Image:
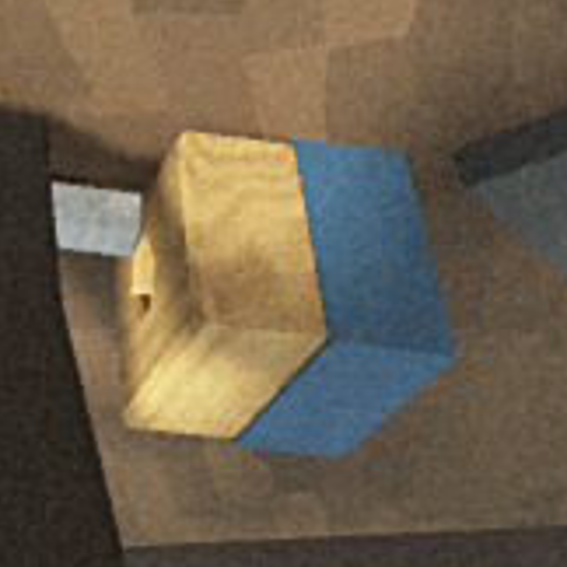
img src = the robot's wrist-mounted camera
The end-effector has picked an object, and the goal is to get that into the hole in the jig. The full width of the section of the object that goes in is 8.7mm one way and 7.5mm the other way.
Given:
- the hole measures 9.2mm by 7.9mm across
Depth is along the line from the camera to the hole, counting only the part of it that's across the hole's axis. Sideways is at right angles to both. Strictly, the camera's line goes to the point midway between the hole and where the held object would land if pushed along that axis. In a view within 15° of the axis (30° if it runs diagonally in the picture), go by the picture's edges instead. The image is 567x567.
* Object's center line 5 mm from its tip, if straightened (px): x=96, y=215
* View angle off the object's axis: 74°
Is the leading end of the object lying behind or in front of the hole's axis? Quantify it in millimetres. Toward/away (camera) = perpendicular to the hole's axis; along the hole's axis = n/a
11.7 mm in front
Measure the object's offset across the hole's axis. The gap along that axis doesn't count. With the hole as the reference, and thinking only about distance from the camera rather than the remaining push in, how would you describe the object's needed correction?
Further from the camera
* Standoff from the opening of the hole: 4.9 mm
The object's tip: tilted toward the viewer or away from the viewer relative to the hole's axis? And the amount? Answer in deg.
1° away
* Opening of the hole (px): x=142, y=278
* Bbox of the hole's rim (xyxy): [133, 242, 151, 314]
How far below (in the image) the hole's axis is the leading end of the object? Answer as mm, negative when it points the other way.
-6.7
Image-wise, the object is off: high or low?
High
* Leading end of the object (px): x=134, y=219
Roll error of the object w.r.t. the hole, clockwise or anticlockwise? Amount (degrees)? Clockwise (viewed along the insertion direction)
15° anticlockwise
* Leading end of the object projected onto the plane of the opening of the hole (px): x=171, y=224
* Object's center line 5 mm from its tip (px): x=96, y=214
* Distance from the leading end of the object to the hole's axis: 13.5 mm
